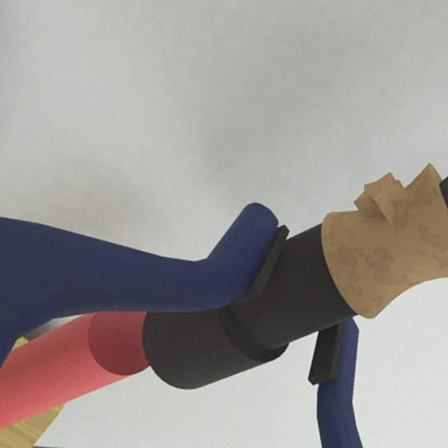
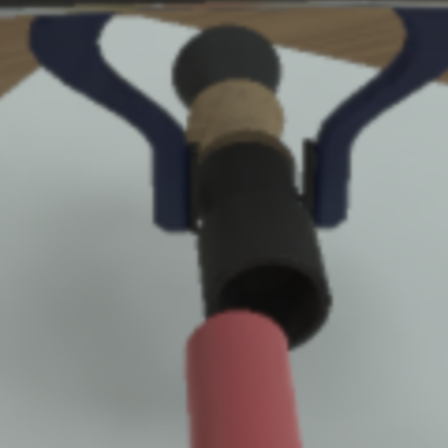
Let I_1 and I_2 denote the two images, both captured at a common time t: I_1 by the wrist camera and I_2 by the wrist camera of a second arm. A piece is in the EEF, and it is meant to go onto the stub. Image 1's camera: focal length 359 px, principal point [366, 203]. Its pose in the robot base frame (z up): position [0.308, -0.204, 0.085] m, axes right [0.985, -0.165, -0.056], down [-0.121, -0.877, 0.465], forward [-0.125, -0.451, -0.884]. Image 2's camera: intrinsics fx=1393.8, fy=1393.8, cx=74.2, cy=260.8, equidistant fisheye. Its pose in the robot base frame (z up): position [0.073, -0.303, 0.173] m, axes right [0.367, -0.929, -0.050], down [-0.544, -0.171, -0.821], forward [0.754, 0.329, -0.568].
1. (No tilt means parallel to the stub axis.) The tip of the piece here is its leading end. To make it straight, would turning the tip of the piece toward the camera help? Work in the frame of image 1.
Yes

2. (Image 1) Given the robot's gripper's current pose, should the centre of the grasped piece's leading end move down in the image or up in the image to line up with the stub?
up

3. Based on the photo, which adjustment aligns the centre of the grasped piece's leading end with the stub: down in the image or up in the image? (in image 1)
up

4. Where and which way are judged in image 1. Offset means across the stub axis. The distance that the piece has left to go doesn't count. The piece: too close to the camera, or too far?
Too far

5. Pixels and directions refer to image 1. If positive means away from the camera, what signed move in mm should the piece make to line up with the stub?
-3.1 mm

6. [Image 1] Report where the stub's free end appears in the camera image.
[129, 334]

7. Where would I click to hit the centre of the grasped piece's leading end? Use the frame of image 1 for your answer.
[189, 334]

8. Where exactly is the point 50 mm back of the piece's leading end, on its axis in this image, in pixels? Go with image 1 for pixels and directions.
[393, 245]

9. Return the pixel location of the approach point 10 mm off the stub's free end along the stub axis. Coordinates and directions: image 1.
[161, 319]

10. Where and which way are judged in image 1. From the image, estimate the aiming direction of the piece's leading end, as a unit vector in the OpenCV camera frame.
[-0.86, 0.42, 0.30]

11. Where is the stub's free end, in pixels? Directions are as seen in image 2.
[236, 353]

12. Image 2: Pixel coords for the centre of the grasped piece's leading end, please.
[268, 307]

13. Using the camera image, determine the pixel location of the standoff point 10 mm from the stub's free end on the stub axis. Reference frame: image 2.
[232, 315]

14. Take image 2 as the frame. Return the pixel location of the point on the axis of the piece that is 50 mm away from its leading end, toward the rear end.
[241, 153]

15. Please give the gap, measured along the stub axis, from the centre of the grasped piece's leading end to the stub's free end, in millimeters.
12.2 mm

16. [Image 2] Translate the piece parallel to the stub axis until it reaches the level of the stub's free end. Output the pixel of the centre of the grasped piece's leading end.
[274, 352]

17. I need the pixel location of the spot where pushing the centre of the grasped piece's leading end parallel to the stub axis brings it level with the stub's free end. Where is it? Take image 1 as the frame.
[150, 351]

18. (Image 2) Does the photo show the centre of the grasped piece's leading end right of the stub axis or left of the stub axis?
right
